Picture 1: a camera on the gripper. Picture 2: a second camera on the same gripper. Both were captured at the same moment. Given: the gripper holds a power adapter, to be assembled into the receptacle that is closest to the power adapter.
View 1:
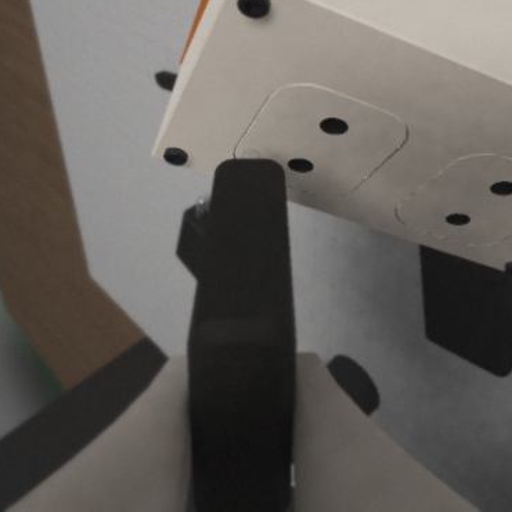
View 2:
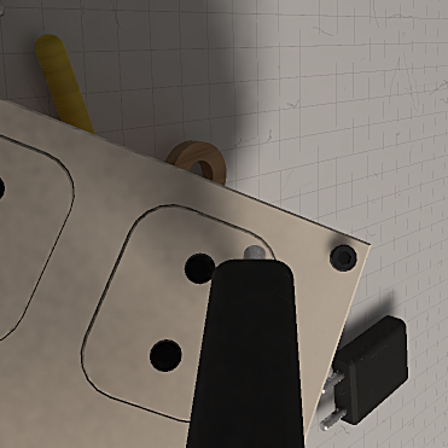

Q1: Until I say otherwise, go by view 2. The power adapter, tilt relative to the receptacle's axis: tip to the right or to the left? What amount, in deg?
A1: 8° right

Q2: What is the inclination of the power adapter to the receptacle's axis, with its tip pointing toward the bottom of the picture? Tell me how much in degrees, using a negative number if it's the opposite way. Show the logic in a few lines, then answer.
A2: Tip at (254, 297)
30 mm back along its center line: (251, 396)
If it were straight, that would be at (282, 298)
The difference has a component of 99.7 px toward the bottom of the picture
At about 6.57 px/mm, that's 99.7 / 6.57 = 15.2 mm
Its tail end leans asin(15.2 / 30) = 30° that way, so its tip points toward the top of the picture
Final answer: -30

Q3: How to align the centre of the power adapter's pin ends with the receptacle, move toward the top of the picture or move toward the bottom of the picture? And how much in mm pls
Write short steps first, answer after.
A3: Tip at (254, 297), receptacle at (183, 311)
Gap along the axis ≈ 13.0 mm
Pushed straight in, it lands at (246, 296)
Its miss has a component of 14.6 px toward the top of the picture
Scale that way ≈ 4.8 px/mm
Offset = 14.6 / 4.8 = 3.0 mm
Final answer: 3.0 mm down

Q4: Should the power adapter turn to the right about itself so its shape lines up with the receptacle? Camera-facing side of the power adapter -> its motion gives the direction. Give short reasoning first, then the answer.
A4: Across its tip, its midline runs from (244, 297) to (265, 297)
Matched to the receptacle, that would run from (244, 293) to (264, 300)
So it's rolled about 23° to the left
Final answer: Yes
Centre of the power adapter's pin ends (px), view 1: (251, 193)
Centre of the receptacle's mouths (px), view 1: (316, 147)
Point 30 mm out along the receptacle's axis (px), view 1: (300, 267)
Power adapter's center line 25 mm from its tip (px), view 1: (248, 260)
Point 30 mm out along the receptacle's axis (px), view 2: (190, 316)
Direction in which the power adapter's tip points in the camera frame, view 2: [-0.06, -0.36, 0.93]
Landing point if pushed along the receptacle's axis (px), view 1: (260, 146)
